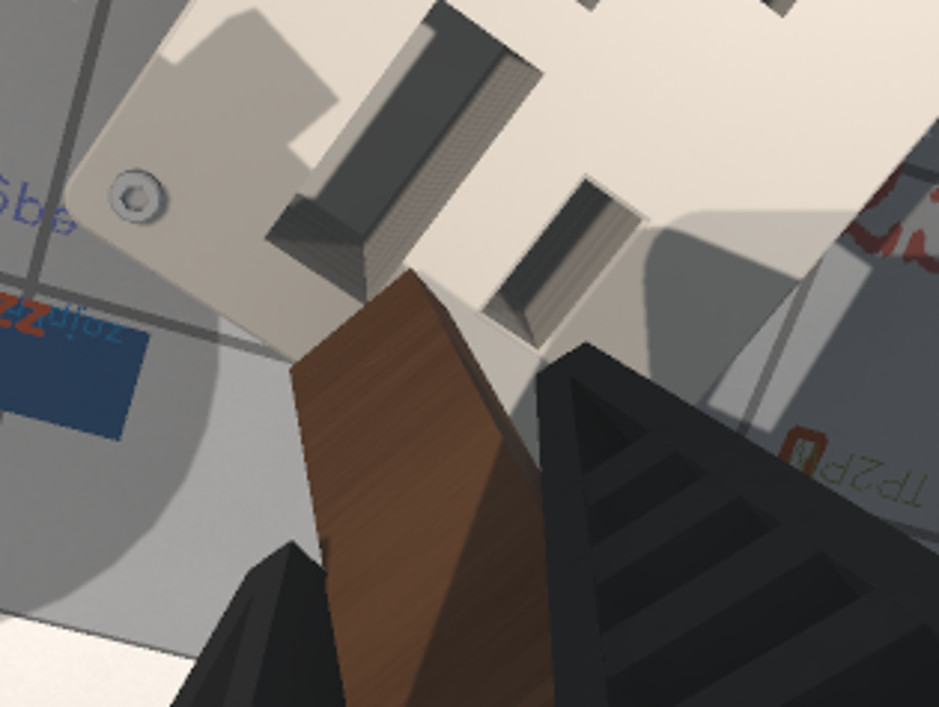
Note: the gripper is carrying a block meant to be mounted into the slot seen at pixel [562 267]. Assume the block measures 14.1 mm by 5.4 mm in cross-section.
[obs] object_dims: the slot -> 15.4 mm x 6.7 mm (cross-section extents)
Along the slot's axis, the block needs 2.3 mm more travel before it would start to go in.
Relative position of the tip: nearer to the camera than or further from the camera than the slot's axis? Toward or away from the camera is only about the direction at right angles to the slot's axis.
Further
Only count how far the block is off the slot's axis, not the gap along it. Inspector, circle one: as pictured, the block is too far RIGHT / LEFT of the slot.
Left
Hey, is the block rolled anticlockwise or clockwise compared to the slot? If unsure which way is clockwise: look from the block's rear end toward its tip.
Clockwise
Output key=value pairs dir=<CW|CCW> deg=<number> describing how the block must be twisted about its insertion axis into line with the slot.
dir=CCW deg=15
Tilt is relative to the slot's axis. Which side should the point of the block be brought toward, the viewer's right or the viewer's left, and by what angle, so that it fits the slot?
The viewer's right, 6°
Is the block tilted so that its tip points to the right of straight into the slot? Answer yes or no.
no
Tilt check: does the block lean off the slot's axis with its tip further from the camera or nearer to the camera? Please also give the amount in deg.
Further, 3 degrees
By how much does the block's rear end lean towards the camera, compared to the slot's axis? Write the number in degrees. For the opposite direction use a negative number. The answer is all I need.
3
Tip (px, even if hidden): (368, 337)
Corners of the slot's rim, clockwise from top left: (586, 179), (644, 221), (539, 352), (481, 313)
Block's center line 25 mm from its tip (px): (406, 445)
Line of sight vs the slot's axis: 21 degrees
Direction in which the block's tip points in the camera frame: [-0.14, -0.24, 0.96]
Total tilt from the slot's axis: 6 degrees
